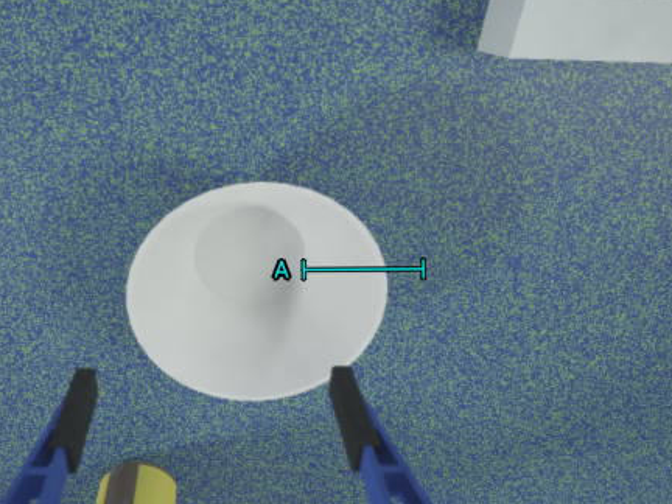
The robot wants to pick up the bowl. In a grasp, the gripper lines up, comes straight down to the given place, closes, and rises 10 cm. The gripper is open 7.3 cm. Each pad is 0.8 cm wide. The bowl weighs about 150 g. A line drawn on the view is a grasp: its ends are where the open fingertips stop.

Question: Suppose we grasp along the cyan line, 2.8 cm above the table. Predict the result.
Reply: It swings in the fingers, since they grip too far from its center of mass.
